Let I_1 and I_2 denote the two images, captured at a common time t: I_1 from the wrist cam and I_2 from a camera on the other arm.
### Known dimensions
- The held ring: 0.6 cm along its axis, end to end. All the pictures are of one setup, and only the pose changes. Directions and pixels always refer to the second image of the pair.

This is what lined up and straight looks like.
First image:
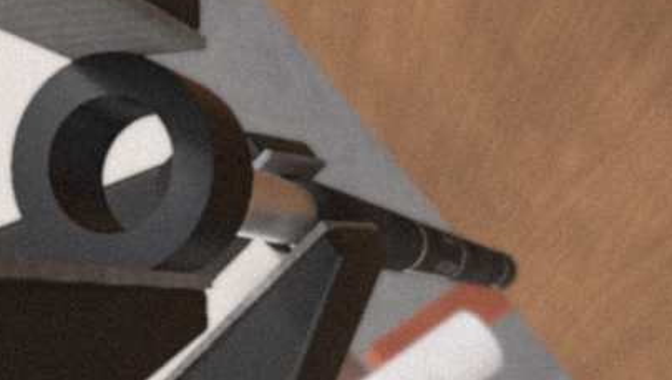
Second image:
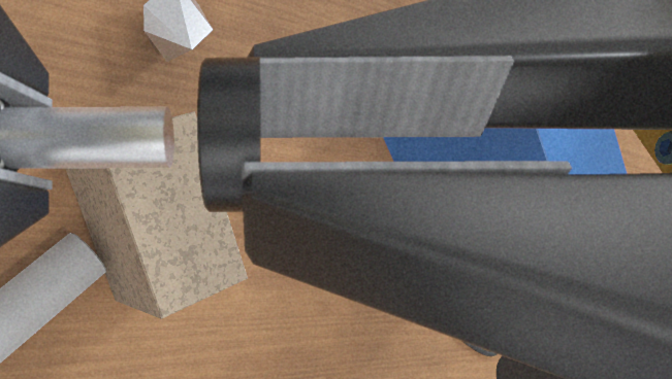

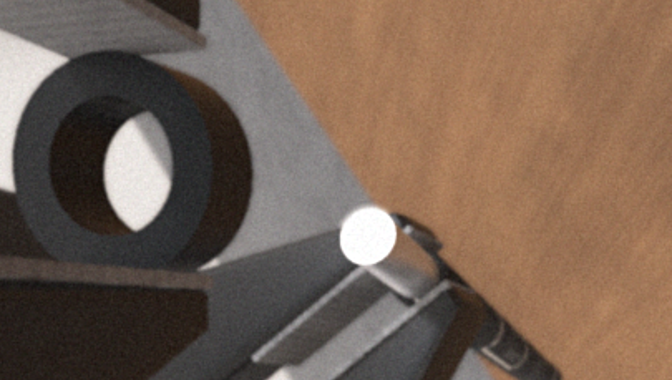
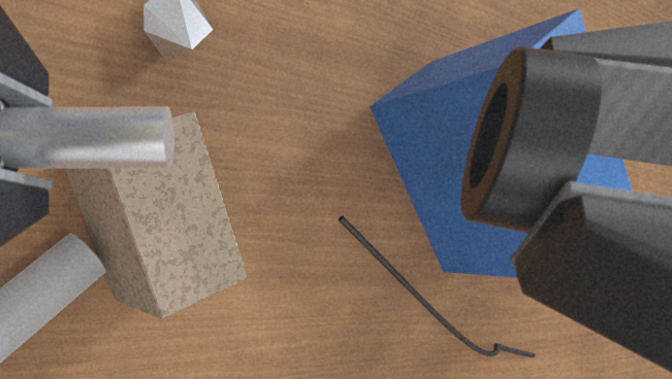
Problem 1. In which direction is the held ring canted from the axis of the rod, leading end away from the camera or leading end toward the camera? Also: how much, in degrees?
Away, 12°
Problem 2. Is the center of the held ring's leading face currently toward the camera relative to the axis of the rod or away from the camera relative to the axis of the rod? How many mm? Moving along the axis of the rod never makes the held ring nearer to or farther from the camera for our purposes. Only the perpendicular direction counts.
Toward, 6.3 mm
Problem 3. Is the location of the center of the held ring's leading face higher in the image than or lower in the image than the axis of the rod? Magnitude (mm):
Lower, 0.1 mm

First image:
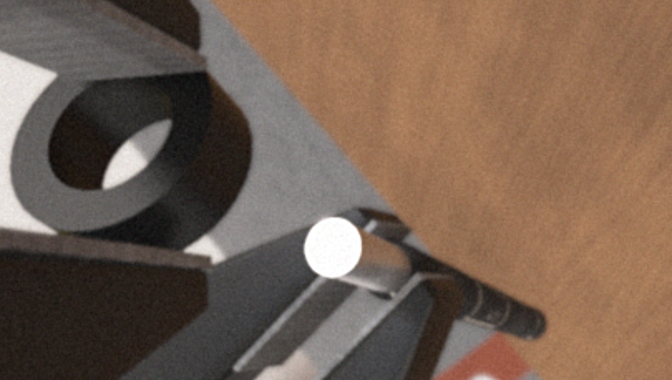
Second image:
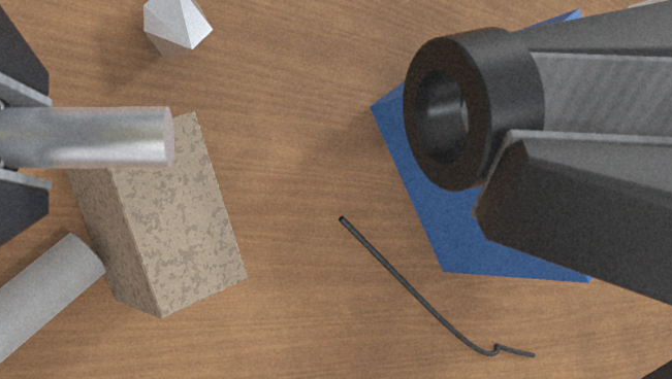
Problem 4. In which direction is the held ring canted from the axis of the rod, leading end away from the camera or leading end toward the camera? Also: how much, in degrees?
Toward, 13°
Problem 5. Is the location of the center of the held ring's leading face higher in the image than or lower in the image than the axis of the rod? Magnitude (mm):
Higher, 1.8 mm

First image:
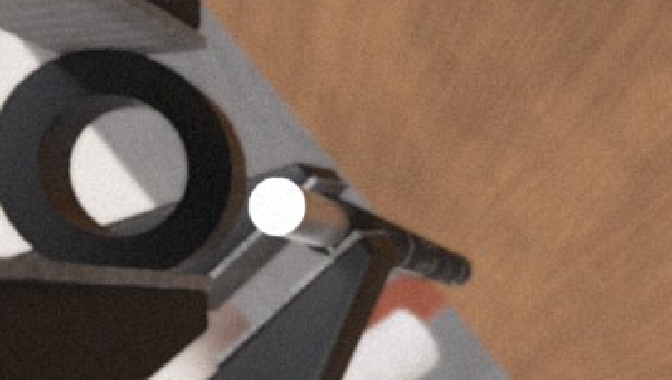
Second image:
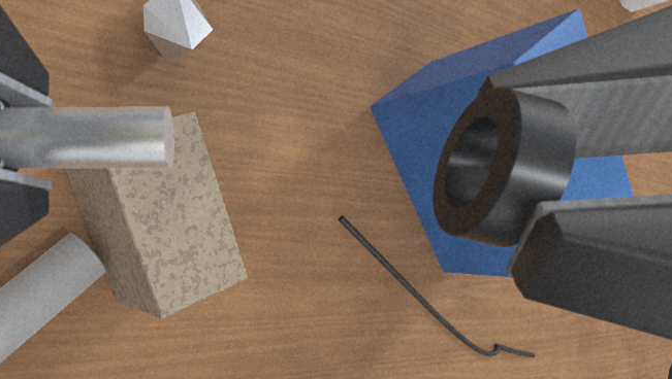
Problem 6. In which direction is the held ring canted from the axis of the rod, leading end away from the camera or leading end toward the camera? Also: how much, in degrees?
Toward, 4°
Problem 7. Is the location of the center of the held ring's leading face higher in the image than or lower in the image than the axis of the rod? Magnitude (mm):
Lower, 2.7 mm

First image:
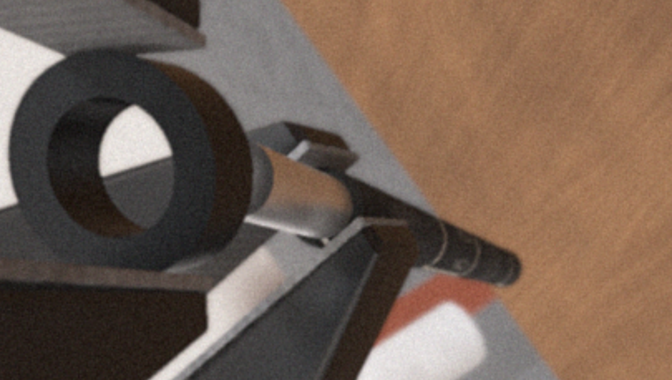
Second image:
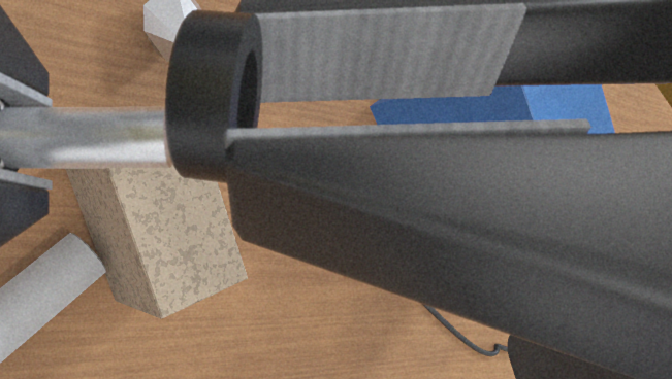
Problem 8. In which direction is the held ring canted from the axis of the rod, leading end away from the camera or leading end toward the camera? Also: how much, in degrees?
Away, 9°
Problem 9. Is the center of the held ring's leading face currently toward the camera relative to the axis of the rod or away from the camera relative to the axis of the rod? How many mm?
Toward, 2.8 mm
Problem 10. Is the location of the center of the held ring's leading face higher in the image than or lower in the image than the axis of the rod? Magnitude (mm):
Higher, 4.0 mm

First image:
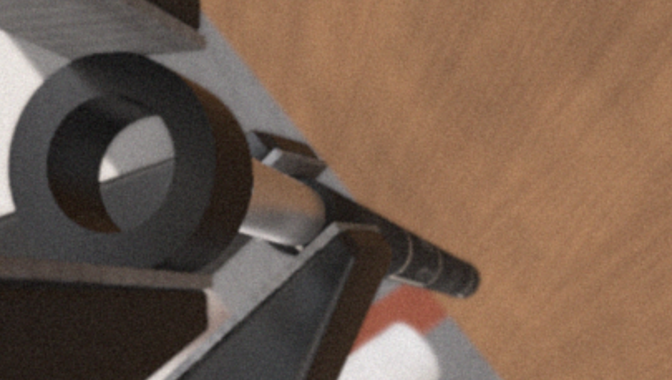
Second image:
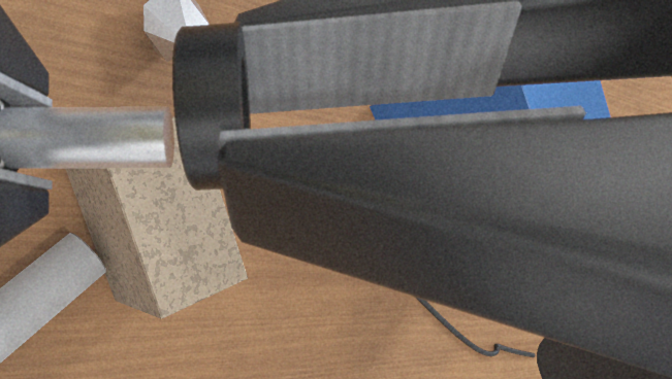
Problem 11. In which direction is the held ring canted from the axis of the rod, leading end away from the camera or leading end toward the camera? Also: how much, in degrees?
Away, 2°
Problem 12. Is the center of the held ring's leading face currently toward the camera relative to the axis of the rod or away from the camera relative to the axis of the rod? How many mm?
Toward, 2.1 mm
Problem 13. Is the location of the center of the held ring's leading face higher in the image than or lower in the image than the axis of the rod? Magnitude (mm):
Higher, 2.6 mm
